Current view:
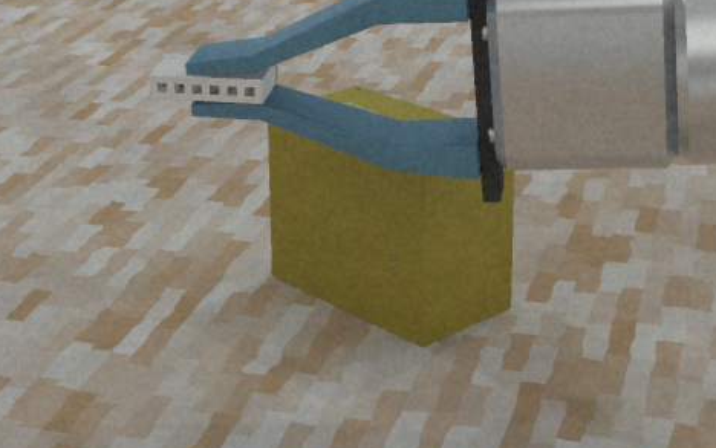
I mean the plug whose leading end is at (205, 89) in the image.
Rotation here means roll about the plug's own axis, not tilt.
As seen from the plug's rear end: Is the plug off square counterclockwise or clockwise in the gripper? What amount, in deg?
4° counterclockwise
